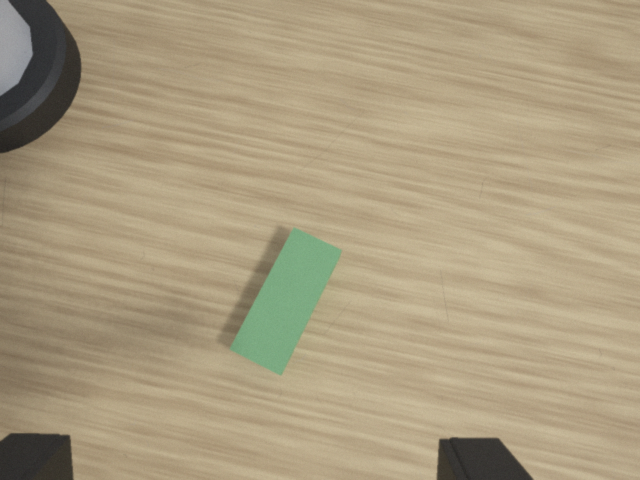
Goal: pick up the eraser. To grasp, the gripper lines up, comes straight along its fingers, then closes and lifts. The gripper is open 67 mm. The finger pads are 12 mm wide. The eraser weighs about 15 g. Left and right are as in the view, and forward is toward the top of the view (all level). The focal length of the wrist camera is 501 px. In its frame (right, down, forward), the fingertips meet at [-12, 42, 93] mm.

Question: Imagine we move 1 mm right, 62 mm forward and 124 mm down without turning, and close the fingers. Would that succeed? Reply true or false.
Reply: true
